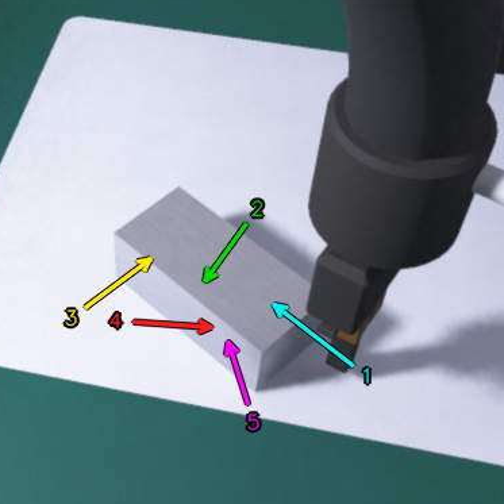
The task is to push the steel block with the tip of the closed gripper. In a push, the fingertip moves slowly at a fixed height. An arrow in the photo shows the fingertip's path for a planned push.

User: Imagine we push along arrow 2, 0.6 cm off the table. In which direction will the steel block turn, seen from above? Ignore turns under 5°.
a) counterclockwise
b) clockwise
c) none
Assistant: a
